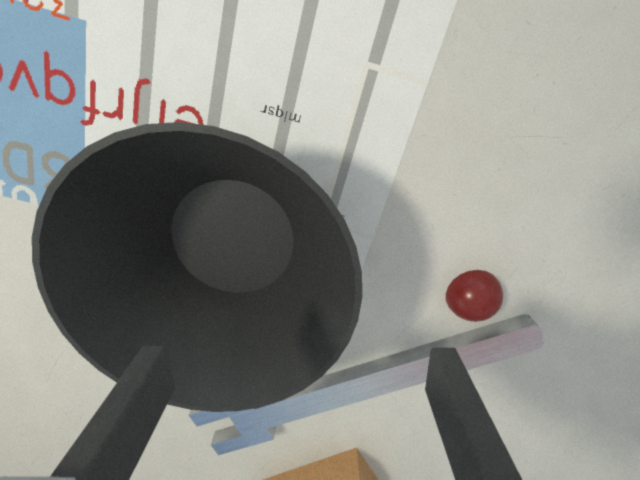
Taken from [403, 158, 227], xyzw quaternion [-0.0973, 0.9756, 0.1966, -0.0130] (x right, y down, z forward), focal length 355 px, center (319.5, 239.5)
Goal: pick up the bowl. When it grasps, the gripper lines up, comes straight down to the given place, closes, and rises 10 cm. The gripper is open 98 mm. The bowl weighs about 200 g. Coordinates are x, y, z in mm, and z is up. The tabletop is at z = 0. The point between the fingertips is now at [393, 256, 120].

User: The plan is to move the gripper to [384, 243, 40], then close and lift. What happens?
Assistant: It swings in the fingers, since they grip too far from its center of mass.

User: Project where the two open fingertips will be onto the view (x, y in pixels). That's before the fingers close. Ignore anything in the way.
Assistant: [242, 254] and [411, 254]

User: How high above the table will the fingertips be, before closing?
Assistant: 40 mm
